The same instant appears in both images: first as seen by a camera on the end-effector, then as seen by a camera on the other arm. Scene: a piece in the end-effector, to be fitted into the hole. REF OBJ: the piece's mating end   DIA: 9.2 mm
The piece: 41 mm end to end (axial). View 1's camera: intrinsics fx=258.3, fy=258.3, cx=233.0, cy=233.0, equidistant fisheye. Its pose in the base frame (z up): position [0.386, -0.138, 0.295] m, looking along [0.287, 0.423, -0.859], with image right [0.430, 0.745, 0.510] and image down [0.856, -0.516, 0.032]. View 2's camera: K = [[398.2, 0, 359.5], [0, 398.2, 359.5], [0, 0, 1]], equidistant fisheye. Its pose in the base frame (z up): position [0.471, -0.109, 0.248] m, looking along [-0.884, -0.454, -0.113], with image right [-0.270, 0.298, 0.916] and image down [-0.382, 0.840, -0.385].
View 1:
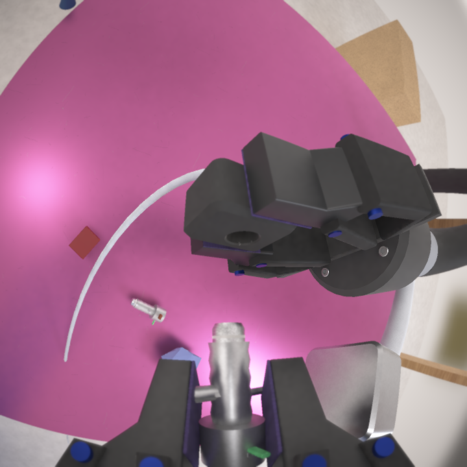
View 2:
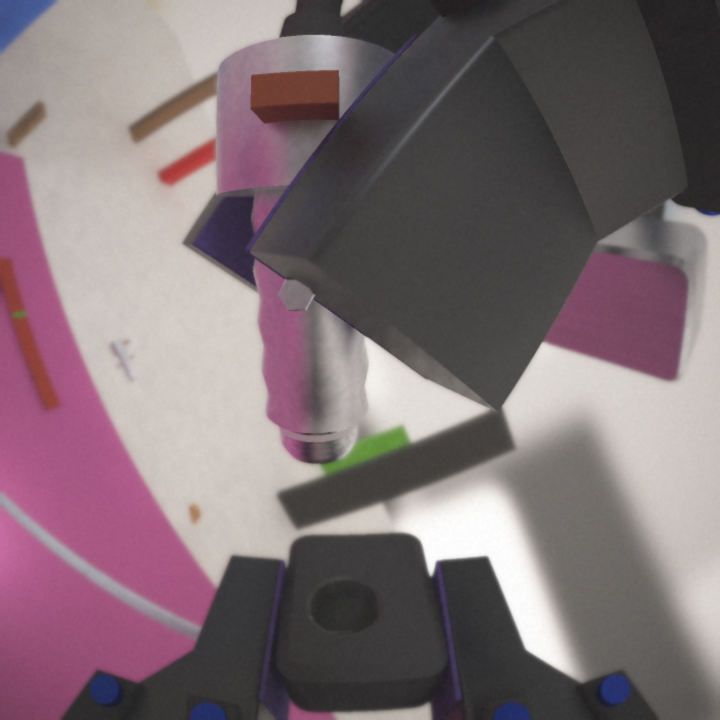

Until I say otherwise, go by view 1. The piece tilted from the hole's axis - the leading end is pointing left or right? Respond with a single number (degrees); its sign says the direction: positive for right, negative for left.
-1
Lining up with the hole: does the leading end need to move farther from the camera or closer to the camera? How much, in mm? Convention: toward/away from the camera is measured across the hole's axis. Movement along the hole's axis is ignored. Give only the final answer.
farther, 0.6 mm
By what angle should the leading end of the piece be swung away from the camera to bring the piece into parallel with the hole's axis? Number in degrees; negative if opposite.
0
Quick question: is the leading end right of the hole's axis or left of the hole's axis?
left
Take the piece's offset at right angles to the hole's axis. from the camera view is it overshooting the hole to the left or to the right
to the left
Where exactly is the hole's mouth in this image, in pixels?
[242, 238]
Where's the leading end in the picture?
[228, 323]
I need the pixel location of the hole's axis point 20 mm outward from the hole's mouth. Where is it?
[245, 302]
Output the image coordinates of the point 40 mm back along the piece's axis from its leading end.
[233, 455]
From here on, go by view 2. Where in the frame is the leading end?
[319, 445]
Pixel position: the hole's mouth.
[344, 604]
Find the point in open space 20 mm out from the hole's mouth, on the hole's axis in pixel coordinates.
[340, 509]
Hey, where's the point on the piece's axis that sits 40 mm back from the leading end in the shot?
[310, 80]
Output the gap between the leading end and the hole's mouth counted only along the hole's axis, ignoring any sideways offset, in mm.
26.2 mm
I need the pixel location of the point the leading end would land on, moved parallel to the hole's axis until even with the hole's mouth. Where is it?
[329, 581]
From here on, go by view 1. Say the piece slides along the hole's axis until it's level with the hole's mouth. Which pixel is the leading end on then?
[226, 238]
